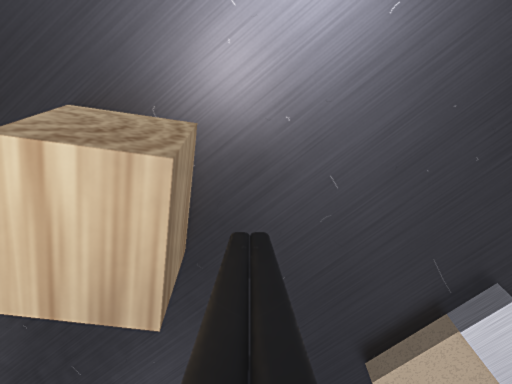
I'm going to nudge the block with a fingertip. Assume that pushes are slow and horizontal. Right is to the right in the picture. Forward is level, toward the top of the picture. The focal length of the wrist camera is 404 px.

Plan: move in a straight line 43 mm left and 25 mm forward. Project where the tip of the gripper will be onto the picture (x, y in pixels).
(105, 166)

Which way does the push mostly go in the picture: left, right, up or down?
left

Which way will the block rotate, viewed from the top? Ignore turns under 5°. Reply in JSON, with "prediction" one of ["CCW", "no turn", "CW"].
{"prediction": "CCW"}
